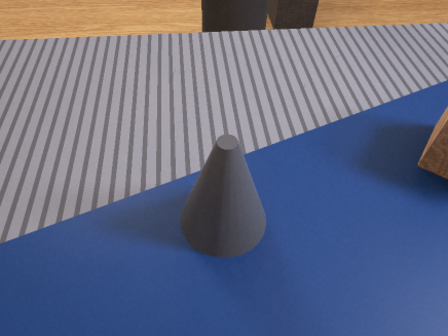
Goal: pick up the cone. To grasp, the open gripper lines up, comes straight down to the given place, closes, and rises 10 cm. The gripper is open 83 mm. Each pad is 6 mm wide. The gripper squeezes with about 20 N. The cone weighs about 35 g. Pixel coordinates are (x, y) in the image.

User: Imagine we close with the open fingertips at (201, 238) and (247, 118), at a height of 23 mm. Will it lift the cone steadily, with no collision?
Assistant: Yes.
